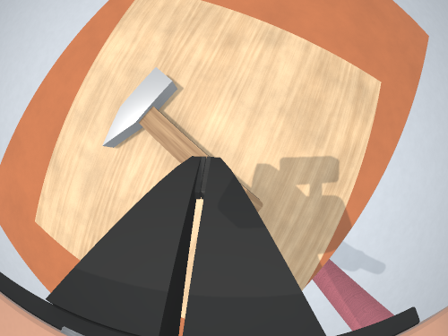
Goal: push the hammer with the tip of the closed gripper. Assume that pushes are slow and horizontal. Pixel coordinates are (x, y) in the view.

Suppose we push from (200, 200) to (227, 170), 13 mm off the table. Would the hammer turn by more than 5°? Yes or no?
Yes
